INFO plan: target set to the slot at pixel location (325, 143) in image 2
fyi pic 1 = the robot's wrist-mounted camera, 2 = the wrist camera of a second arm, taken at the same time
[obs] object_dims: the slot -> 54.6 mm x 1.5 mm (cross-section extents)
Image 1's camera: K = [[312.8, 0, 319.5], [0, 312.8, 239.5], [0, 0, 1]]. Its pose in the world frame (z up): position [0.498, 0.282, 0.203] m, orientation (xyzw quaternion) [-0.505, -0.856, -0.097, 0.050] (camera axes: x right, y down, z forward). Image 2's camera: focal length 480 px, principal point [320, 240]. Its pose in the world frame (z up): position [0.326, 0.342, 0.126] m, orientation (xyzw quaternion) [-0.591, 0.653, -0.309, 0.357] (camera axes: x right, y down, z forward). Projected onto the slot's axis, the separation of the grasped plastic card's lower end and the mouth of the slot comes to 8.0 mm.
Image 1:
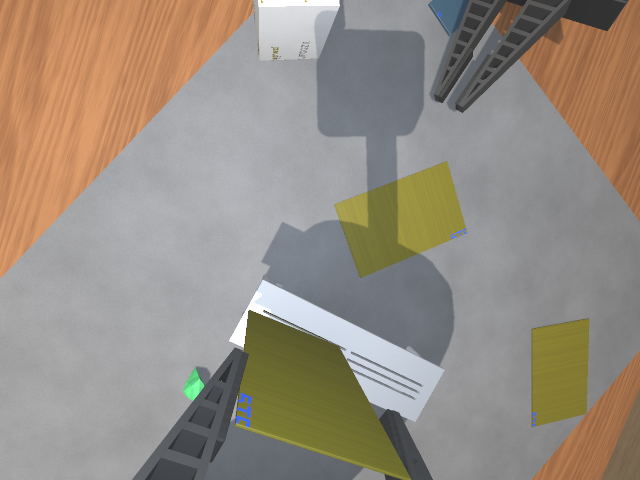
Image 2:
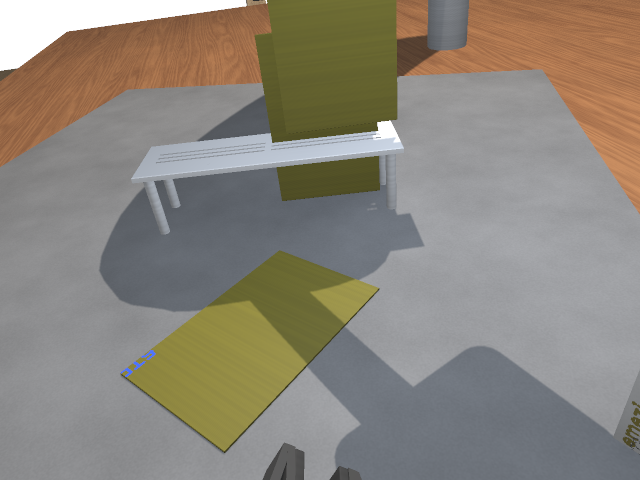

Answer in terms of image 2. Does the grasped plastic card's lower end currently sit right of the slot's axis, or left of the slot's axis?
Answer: Right
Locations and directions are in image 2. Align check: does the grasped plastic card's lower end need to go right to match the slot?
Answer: No
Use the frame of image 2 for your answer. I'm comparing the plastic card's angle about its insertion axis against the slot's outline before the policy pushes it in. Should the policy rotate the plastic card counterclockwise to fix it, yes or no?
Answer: No.
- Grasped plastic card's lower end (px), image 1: [295, 329]
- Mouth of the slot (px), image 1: [306, 331]
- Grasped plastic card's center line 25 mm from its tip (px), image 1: [301, 350]
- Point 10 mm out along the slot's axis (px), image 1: [308, 338]
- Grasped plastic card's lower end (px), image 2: [342, 126]
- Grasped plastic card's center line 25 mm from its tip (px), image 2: [338, 73]
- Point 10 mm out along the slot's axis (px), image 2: [324, 124]
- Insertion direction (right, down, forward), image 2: [0.10, 0.83, 0.55]
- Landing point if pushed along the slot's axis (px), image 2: [343, 142]
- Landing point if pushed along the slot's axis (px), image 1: [293, 323]
